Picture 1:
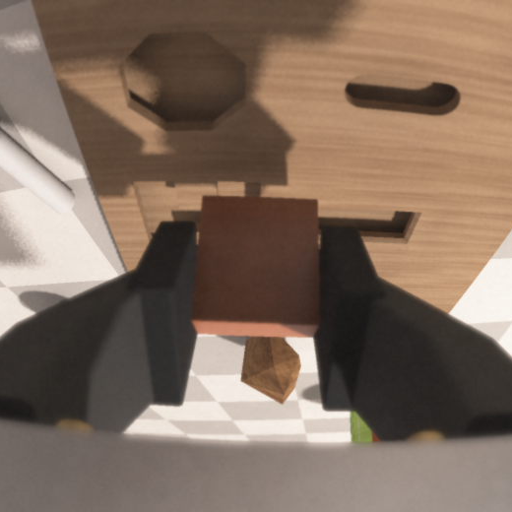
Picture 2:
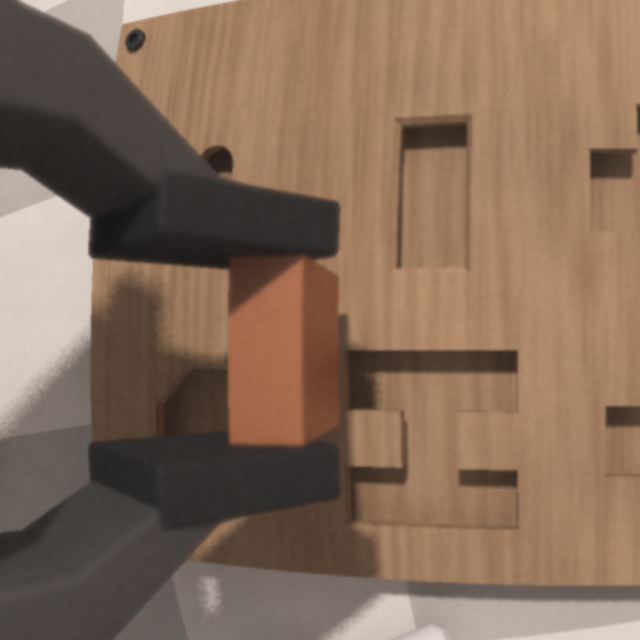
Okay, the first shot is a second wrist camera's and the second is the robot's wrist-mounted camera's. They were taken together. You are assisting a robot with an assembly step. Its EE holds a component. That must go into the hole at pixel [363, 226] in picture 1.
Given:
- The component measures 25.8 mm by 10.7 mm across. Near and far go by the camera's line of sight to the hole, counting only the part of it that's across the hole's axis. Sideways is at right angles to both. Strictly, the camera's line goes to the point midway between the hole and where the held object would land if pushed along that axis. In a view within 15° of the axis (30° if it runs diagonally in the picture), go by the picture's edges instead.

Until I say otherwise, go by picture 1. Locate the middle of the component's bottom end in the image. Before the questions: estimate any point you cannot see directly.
(259, 208)
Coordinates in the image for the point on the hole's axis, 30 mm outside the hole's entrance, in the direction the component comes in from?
(374, 322)
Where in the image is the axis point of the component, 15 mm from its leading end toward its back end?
(257, 267)
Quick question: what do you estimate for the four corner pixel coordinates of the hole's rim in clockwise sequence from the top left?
(317, 209), (416, 214), (404, 241), (311, 237)
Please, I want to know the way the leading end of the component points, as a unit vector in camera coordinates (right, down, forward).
[0.03, -0.95, 0.32]
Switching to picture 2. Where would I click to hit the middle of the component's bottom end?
(308, 350)
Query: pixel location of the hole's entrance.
(430, 192)
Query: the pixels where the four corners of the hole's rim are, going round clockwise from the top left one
(399, 123), (466, 120), (463, 266), (394, 267)
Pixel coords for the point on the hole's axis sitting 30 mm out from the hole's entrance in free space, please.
(387, 146)
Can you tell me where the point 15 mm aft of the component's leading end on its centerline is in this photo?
(288, 350)
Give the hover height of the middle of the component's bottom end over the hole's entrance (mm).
10.6
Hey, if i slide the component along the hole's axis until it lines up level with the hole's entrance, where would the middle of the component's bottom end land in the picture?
(329, 350)
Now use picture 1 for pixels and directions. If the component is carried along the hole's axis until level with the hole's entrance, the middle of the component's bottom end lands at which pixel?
(260, 175)
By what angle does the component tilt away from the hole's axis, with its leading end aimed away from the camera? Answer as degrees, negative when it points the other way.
-10
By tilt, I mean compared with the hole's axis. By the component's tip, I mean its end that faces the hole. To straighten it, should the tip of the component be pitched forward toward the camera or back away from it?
The tip should be pitched back away from the camera.
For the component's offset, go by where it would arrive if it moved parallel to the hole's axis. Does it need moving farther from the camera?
Yes.
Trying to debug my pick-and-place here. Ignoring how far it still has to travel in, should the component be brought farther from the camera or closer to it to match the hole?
Farther
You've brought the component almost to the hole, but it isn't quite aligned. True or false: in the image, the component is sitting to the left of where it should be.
True
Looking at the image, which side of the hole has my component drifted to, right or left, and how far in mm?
Left, 26.2 mm
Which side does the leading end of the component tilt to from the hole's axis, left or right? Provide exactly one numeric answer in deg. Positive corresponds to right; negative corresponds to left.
2
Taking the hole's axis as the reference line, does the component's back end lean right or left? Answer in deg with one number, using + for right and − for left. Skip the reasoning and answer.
-2
